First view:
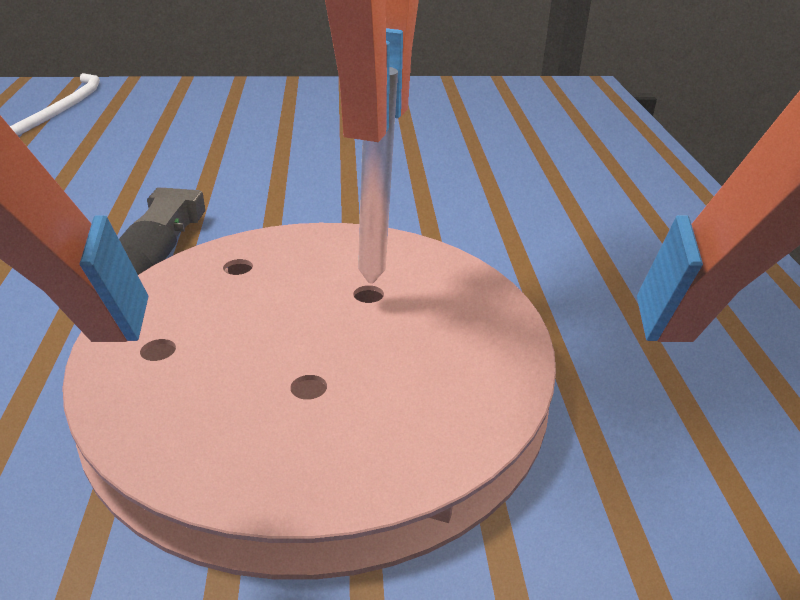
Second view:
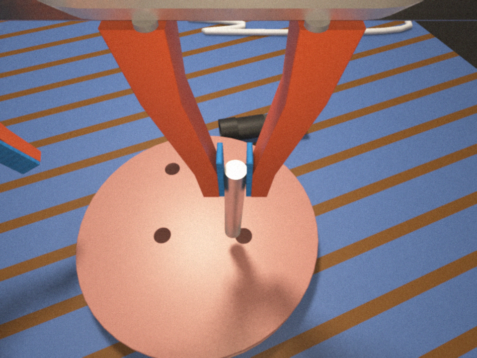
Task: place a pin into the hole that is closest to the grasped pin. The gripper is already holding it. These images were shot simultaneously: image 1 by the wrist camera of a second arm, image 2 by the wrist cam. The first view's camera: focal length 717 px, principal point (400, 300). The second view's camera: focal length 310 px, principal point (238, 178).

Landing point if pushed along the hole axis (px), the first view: (371, 306)
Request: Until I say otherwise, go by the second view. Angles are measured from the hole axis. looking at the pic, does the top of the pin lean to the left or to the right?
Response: right
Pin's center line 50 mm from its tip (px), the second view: (234, 194)
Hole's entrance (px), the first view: (368, 294)
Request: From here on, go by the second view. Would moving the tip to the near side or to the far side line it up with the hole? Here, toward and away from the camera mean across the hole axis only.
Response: Far side
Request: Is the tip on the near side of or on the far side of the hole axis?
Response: Near side
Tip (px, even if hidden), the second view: (232, 234)
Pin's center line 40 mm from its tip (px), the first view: (376, 172)
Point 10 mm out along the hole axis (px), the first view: (368, 270)
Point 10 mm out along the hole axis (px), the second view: (243, 229)
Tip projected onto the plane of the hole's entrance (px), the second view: (232, 240)
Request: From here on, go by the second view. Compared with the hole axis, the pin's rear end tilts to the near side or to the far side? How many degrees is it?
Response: Near side, 1.8°
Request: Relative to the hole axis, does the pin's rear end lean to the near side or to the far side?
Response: Near side
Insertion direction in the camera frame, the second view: [0.00, 0.55, 0.83]
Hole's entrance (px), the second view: (243, 235)
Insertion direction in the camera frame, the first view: [-0.02, 0.82, 0.58]
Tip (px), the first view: (371, 281)
